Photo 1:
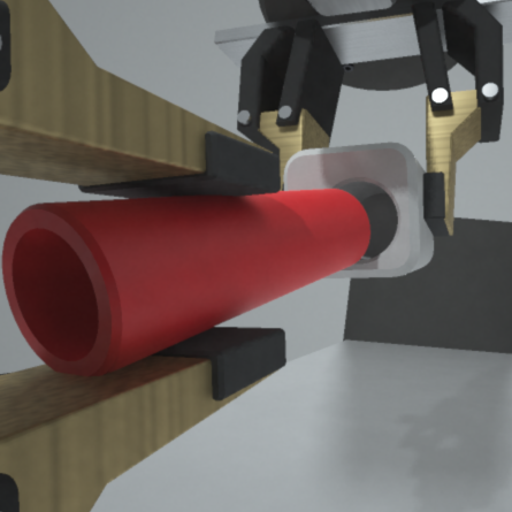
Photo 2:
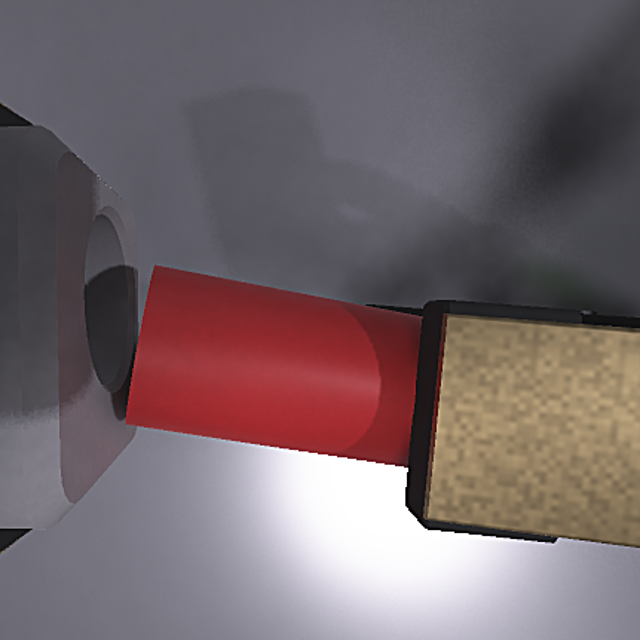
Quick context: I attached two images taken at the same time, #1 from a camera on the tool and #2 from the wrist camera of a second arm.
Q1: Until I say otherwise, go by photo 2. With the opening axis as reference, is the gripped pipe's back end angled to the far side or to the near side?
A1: Far side
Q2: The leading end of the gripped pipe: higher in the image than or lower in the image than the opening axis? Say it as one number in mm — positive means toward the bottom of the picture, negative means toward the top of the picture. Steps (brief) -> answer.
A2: Leading end at [140, 343], opening at [115, 300]
Gap along the axis ≈ 2.8 mm
Pushed straight in, it lands at [120, 343]
Its miss has a component of 43.6 px toward the bottom of the picture
Scale that way ≈ 7.62 px/mm
Offset = 43.6 / 7.62 = 5.7 mm
So: 5.7
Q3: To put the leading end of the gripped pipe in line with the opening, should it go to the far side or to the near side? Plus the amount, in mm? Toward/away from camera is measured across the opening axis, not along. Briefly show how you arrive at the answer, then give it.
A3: Photo 2: leading end at [140, 343], opening at [115, 300]
Photo 1: leading end at [334, 229], opening at [358, 220]
Let g be the gap along the axis, d the offset away from photo 2's camera, and s the offset downward in photo 2
s ≈ 5.7 mm
In photo 2 it looks 3.2 mm out along the axis: 0.96 g + 0.26 d - 0.01 s = 3.2
In photo 1 it looks 3.6 mm across the axis (down is positive): 0.97 d + 0.23 s = 3.6
Solving: g = 2.8 mm, d = 2.4 mm
So: Near side, 2.4 mm
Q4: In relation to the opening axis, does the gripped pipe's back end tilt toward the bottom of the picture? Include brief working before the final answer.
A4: Leading end at [140, 343]
30 mm back along its center line: [353, 380]
If it were straight, that would be at [369, 342]
The difference has a component of 41.6 px toward the bottom of the picture
At about 7.4 px/mm, that's 41.6 / 7.4 = 5.6 mm
Its back end leans asin(5.6 / 30) = 11° that way, so its leading end points toward the top of the picture
So: Yes
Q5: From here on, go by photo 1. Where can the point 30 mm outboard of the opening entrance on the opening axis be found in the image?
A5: [307, 209]
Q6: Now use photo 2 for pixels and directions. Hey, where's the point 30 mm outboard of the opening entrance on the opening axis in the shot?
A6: [351, 297]
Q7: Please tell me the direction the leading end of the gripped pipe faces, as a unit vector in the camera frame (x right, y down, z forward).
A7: [-0.98, -0.18, -0.11]
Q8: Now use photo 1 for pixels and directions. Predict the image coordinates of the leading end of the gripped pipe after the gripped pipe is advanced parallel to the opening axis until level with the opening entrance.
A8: [338, 229]
